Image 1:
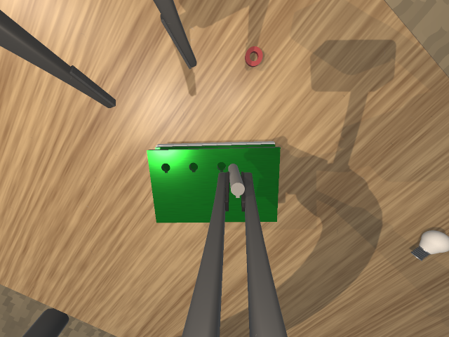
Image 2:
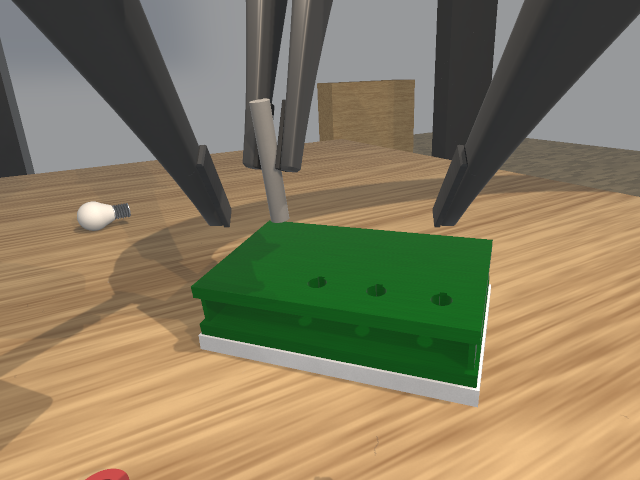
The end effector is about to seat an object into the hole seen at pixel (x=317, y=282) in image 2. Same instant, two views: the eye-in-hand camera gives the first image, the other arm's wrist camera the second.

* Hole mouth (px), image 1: [221, 166]
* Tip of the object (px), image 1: [233, 168]
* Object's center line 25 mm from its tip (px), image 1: [234, 175]
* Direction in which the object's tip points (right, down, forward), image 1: [-0.01, -0.24, 0.97]
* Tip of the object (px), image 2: [280, 219]
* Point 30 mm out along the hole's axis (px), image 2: [312, 234]
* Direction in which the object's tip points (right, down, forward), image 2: [0.11, 0.90, 0.42]
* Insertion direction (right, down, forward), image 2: [0.07, 0.90, 0.42]
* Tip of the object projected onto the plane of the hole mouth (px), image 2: [289, 287]
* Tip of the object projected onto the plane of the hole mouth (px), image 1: [232, 159]
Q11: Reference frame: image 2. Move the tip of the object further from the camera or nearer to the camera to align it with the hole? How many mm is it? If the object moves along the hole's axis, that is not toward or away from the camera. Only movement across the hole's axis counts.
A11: 1.0 mm further
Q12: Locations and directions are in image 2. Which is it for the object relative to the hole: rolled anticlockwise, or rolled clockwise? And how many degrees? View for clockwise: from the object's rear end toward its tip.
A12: 1° clockwise
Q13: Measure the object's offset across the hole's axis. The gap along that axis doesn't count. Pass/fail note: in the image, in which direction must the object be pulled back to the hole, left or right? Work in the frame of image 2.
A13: Right
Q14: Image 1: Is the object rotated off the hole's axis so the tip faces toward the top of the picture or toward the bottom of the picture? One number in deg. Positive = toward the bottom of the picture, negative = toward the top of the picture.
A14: 1
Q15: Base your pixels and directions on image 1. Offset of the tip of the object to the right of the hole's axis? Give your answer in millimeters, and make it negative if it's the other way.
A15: 13.3
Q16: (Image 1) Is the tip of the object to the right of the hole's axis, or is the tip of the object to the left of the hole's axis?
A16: Right
